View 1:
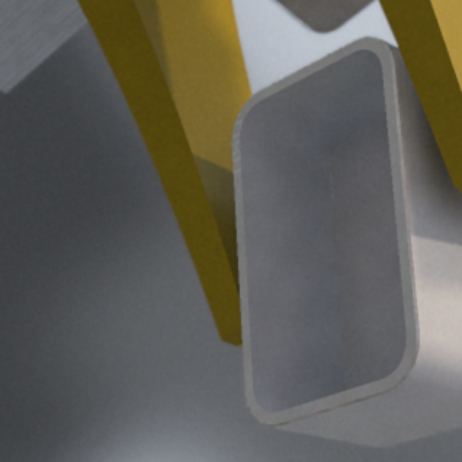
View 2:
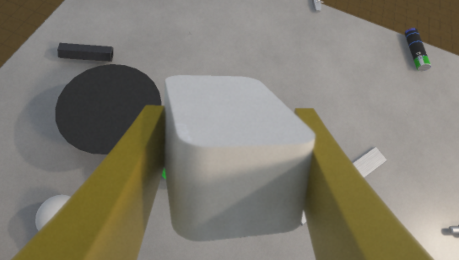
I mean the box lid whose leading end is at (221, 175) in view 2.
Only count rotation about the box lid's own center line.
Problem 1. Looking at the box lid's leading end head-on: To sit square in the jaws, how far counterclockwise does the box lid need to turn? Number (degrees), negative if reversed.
14
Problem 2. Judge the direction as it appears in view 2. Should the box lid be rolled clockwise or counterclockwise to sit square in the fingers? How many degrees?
clockwise, 14°
